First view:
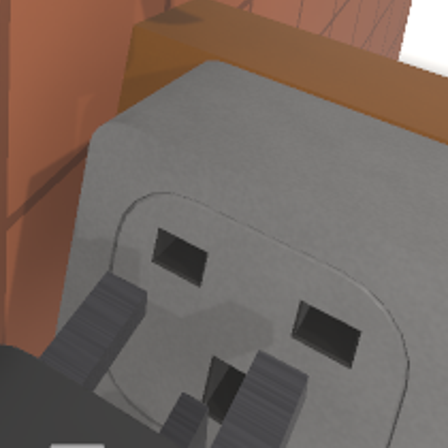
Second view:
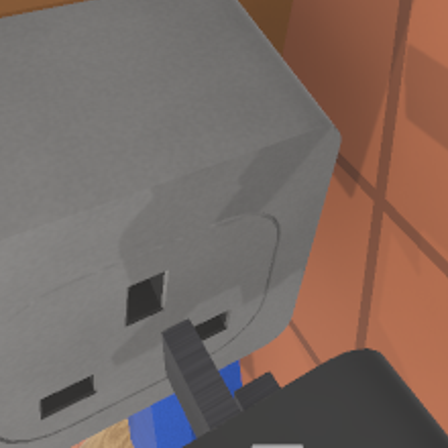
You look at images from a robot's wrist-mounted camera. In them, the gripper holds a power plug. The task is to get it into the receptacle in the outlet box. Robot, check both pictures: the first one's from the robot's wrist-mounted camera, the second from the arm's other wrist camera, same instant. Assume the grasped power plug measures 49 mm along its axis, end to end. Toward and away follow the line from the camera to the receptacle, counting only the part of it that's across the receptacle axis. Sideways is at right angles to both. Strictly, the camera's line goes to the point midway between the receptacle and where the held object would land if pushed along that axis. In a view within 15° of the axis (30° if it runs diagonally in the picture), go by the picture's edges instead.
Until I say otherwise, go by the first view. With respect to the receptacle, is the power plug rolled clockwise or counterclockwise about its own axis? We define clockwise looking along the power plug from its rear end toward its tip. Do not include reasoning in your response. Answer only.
Counterclockwise
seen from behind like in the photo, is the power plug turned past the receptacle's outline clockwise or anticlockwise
anticlockwise
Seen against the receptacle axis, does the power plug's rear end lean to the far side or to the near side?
Far side
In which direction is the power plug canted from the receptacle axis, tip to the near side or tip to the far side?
Near side
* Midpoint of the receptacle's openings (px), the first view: (234,350)
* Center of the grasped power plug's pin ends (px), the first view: (198,378)
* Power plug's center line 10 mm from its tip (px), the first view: (162,443)
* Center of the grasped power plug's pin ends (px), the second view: (179,382)
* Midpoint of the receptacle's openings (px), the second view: (144,327)
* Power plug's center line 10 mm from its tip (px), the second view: (210,443)
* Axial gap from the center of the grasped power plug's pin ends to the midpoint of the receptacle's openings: 9.0 mm
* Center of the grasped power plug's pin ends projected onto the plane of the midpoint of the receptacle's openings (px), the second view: (156,324)
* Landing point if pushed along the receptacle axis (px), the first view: (224,340)
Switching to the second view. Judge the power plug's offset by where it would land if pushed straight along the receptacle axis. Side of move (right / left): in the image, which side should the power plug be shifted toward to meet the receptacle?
Left
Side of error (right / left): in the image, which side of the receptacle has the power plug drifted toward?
Right
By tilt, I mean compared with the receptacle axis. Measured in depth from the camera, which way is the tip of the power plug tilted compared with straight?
Away from the camera
